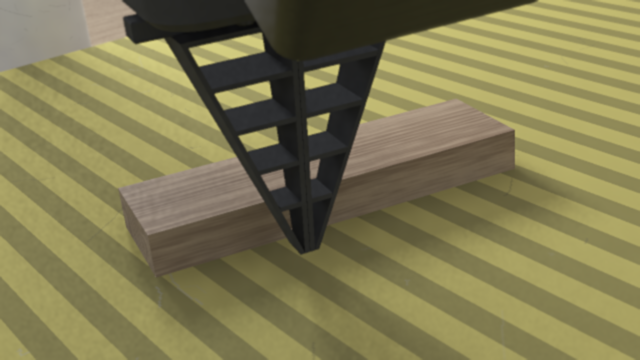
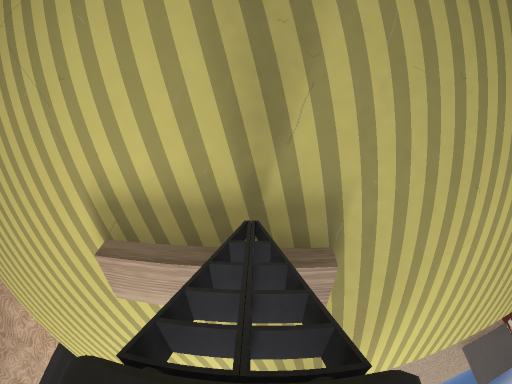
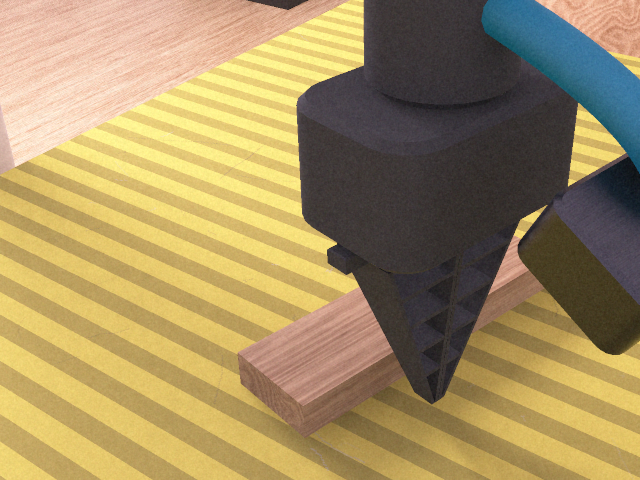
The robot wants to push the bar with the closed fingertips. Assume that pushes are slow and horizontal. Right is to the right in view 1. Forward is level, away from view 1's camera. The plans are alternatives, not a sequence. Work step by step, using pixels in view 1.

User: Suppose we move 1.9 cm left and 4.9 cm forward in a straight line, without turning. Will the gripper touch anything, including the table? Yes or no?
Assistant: Path of the gripper's tip: (304, 245) to (256, 182)
Height above the table: 0.6 cm to 0.6 cm
After 1.3 cm, a finger hits the bar at (276, 197).
Answer: Yes

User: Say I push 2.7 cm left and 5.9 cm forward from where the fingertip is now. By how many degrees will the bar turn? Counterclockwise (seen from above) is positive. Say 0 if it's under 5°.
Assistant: Center of mass: (322, 178)
Path: (304, 245) to (234, 173)
Looking along the push, its line passes 2.5 cm left of the center of mass.
Pushing on the left turns it clockwise.
Answer: -39

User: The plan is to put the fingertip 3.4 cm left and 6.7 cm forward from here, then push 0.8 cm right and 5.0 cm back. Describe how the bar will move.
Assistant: Center of mass: (322, 178)
Path: (218, 164) to (226, 226)
Looking along the push, its line passes 3.6 cm right of the center of mass.
Pushing on the right turns it counterclockwise.
Answer: It slides, and turns counterclockwise by about 30° (seen from above).

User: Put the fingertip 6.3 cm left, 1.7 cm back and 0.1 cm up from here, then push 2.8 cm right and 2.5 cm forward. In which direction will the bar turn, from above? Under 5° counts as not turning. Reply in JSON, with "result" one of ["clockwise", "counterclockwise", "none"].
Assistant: Center of mass: (322, 178)
Path: (94, 287) to (195, 239)
The line of the push goes through the center of mass.
That leaves almost no lever to turn it.
Answer: {"result": "none"}
